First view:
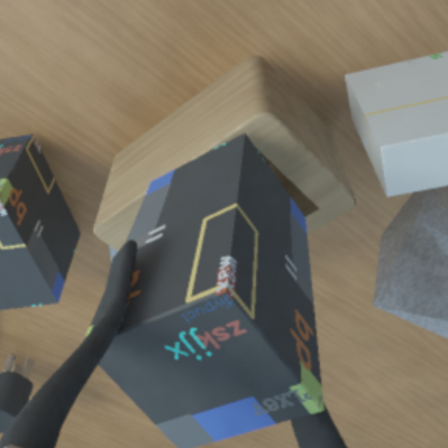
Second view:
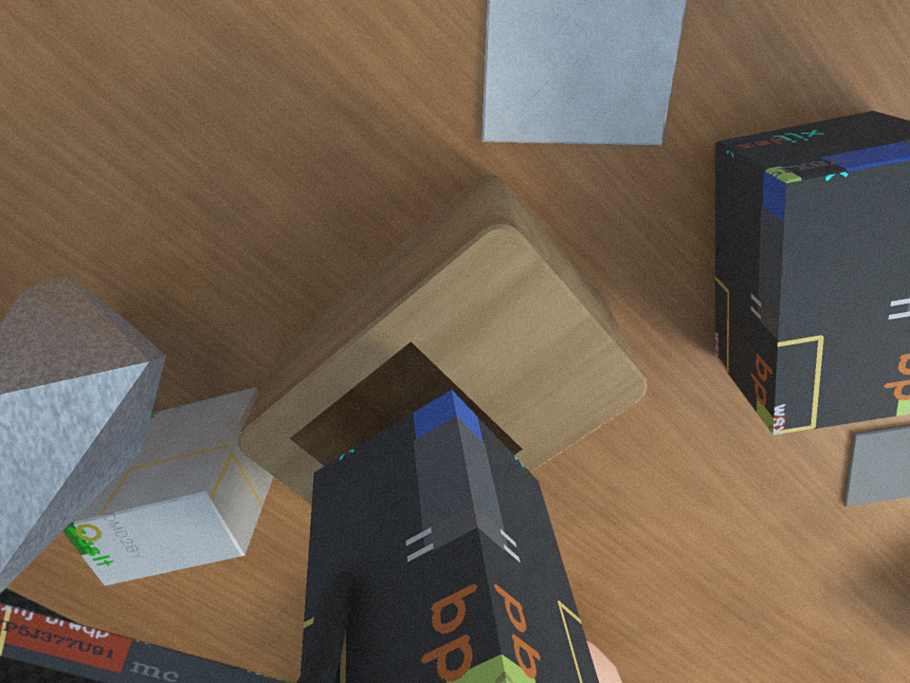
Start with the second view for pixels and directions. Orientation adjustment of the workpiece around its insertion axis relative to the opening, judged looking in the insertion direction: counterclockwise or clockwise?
counterclockwise

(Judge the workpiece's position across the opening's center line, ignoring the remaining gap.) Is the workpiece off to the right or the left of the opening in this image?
The right

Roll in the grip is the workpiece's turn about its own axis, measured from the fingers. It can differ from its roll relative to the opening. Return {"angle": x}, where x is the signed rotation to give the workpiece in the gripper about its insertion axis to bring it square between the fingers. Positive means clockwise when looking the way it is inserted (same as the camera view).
{"angle": -22.8}

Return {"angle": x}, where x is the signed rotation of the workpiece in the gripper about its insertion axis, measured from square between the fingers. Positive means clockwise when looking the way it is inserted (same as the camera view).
{"angle": 22.8}

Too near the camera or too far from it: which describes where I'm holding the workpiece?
Too far from it.

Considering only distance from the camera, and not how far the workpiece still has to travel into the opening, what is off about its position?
It is too far from the camera

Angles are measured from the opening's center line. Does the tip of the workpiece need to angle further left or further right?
Further right

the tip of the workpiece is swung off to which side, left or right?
left

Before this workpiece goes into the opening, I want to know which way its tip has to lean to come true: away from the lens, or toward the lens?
Away from the lens

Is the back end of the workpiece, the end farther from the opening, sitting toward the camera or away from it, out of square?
Away from it

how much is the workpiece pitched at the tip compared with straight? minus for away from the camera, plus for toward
+7.3°
